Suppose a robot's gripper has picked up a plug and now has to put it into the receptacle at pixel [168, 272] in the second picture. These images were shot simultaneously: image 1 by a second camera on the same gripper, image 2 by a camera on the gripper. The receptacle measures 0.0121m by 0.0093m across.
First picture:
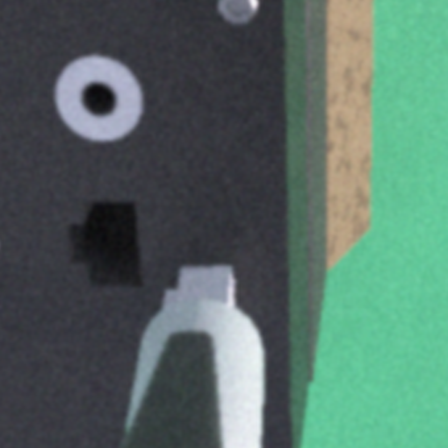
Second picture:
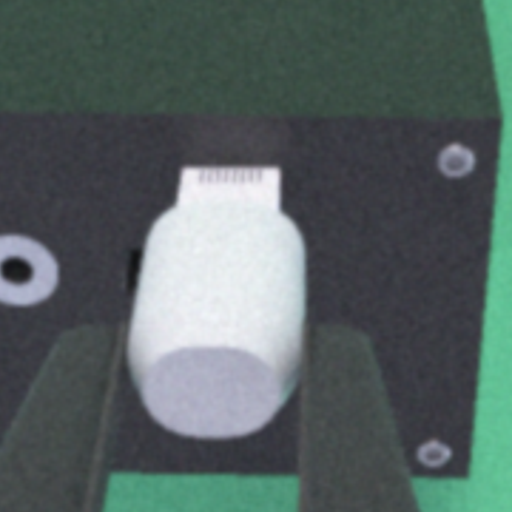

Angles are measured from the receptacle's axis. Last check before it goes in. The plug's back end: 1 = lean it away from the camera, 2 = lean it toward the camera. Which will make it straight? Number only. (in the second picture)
1

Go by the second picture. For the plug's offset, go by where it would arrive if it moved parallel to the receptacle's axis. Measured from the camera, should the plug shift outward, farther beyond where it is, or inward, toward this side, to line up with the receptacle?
Outward

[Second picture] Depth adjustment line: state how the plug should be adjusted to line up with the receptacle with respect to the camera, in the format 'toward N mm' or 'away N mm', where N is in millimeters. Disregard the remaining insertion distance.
away 13.5 mm

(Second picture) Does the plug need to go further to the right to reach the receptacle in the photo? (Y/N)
N

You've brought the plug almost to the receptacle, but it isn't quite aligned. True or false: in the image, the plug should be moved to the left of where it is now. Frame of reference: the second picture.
True

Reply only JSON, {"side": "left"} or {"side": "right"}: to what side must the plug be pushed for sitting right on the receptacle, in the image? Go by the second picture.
{"side": "left"}
